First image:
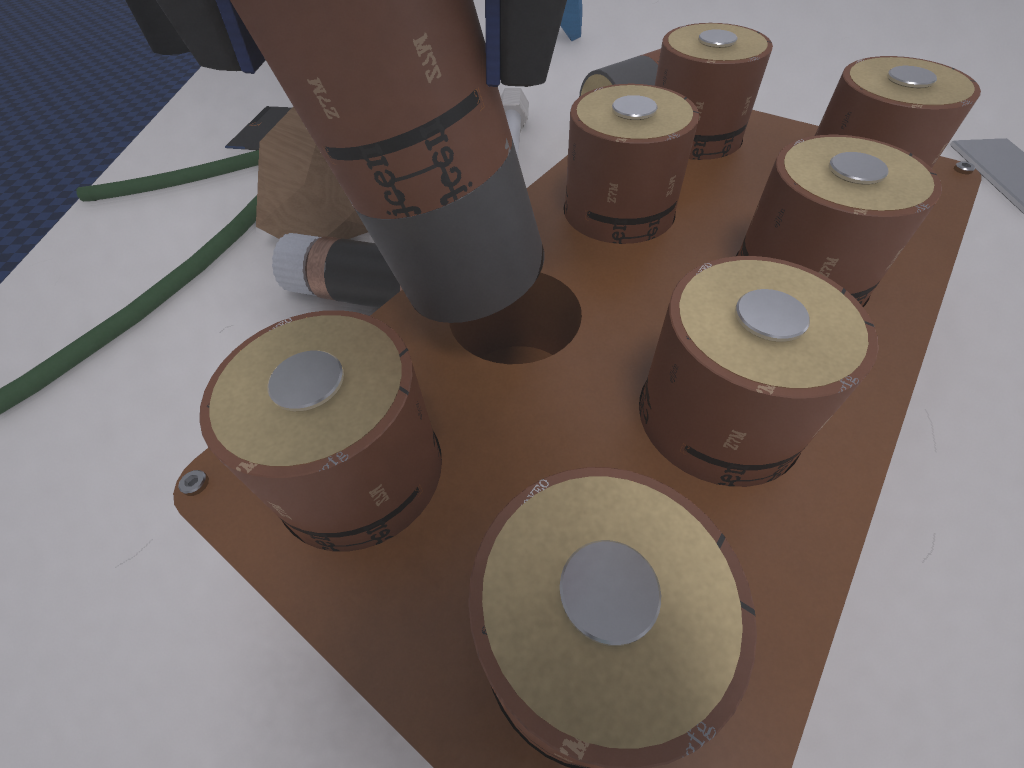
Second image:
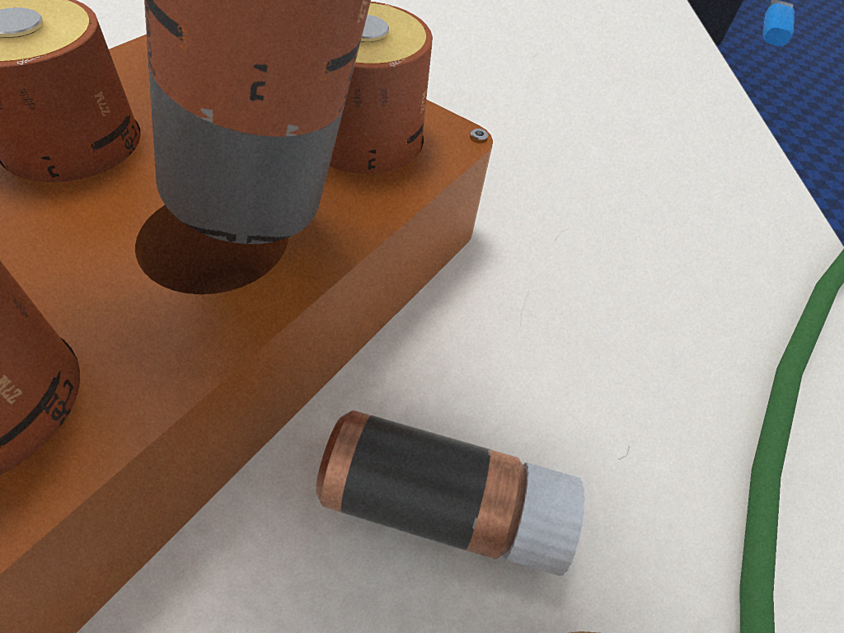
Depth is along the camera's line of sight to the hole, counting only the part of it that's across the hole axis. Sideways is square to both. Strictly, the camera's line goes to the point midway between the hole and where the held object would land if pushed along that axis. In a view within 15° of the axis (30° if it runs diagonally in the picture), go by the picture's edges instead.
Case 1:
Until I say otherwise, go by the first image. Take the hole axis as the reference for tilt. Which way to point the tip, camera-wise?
Away from the camera.

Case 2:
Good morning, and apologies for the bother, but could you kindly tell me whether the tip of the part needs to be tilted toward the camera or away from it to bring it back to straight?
Away

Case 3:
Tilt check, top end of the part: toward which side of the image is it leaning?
Left

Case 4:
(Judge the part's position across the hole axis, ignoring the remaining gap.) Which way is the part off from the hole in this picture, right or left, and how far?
Left, 8.8 mm

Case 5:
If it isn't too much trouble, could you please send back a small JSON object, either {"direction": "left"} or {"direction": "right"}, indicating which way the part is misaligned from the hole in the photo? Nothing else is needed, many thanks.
{"direction": "left"}
